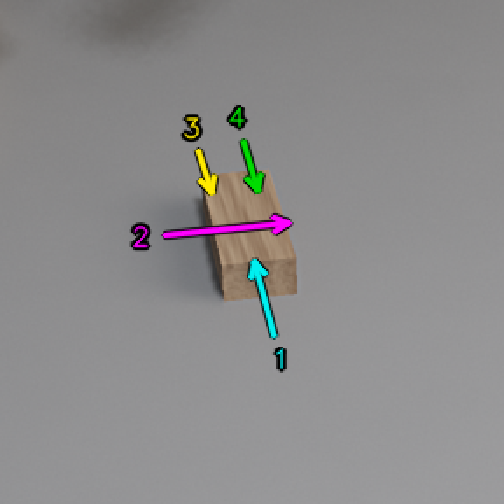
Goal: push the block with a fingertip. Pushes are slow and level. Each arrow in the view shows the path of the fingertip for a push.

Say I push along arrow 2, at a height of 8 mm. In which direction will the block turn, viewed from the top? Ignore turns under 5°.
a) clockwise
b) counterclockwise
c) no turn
a
